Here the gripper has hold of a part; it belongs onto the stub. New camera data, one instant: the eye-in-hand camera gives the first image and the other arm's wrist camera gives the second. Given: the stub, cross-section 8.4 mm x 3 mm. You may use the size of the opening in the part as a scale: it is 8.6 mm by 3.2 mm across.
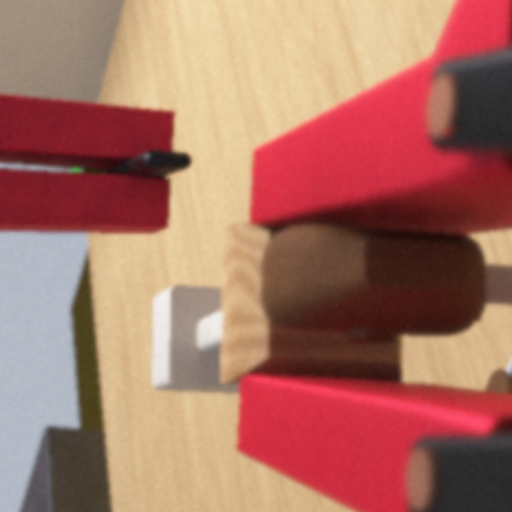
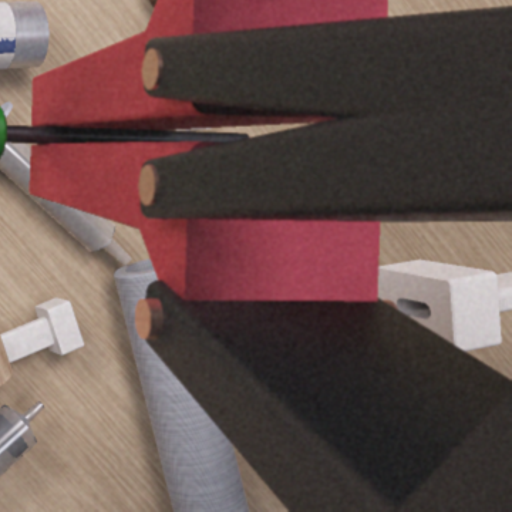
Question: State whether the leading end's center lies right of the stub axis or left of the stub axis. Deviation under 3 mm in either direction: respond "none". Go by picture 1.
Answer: none

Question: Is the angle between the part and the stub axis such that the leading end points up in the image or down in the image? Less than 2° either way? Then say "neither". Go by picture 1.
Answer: Down

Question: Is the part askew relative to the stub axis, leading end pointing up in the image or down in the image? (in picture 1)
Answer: Down

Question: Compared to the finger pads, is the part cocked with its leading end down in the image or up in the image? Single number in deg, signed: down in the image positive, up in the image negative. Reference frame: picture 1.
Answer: 8

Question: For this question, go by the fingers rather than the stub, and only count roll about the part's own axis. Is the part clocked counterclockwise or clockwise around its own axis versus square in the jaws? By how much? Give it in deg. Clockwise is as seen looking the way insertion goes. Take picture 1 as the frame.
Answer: 0°

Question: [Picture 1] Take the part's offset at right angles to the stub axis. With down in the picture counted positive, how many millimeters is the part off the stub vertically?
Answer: 31 mm
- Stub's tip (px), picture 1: [169, 159]
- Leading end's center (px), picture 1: [217, 345]
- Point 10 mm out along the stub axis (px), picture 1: [183, 153]
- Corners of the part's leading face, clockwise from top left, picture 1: [153, 294], [282, 301], [281, 396], [151, 390]
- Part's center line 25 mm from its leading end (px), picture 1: [271, 323]
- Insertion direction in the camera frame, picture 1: [-0.13, -0.01, 0.99]
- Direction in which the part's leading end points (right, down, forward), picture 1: [-0.14, 0.12, 0.98]
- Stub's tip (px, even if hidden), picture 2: [239, 141]
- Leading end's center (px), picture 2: [413, 308]
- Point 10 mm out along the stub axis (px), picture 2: [288, 142]
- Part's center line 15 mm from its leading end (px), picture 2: [478, 296]
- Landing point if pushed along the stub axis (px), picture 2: [235, 311]
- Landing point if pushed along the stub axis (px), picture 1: [157, 339]

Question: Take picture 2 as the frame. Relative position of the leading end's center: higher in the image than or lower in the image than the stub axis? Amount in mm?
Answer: 31 mm lower

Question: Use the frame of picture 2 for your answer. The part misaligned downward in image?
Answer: Yes
